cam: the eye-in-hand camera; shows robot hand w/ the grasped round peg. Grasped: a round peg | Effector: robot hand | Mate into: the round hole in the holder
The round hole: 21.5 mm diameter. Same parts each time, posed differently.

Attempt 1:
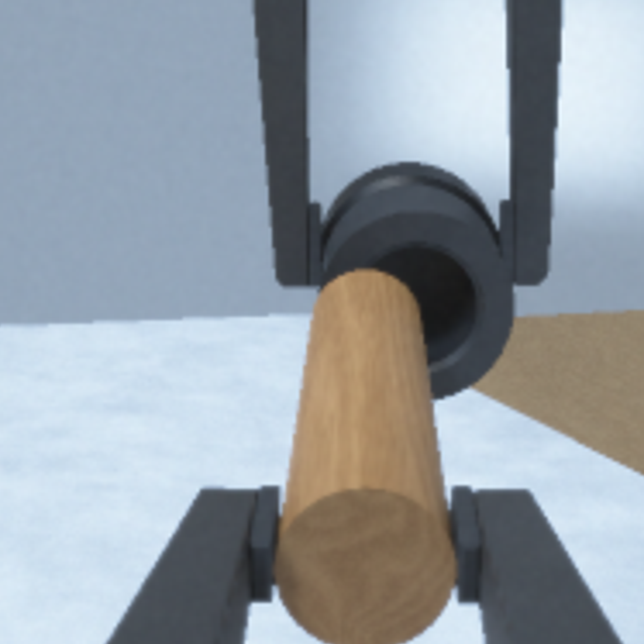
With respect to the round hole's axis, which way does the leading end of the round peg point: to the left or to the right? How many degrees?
0°

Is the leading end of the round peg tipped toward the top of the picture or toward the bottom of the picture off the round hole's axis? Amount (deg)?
0°

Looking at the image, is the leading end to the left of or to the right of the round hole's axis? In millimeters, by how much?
Left, 8.8 mm
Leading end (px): (365, 323)
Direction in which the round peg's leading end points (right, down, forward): [0.02, -0.21, 0.98]

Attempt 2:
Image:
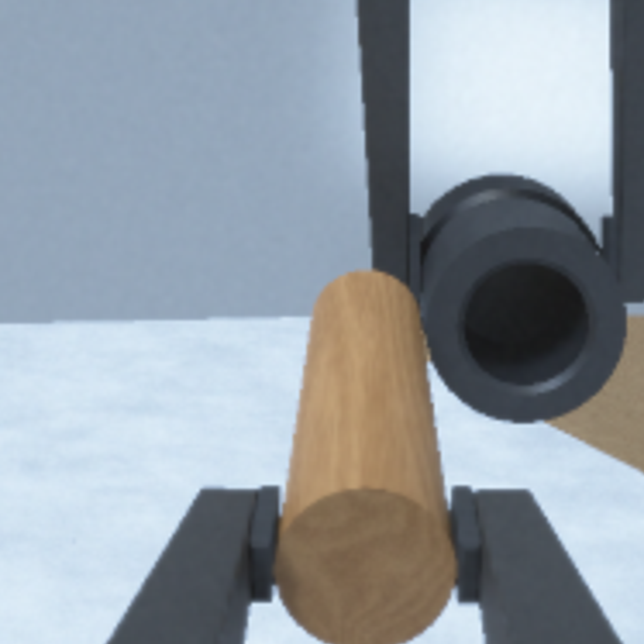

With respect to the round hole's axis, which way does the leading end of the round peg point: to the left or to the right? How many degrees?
0°

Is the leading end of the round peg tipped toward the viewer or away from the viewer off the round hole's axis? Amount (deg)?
0°

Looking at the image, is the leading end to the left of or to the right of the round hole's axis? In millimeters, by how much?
Left, 26.5 mm
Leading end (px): (365, 323)
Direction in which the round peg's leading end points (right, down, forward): [0.02, -0.21, 0.98]

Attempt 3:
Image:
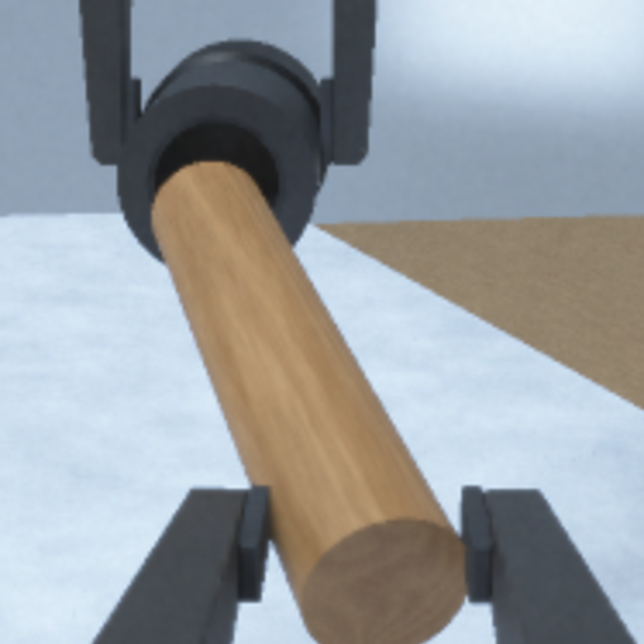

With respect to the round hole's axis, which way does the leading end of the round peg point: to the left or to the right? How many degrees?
Left, 16°

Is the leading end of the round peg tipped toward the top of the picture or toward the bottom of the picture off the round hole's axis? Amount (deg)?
Up, 9°
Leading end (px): (207, 214)
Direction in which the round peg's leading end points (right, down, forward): [-0.26, -0.41, 0.87]
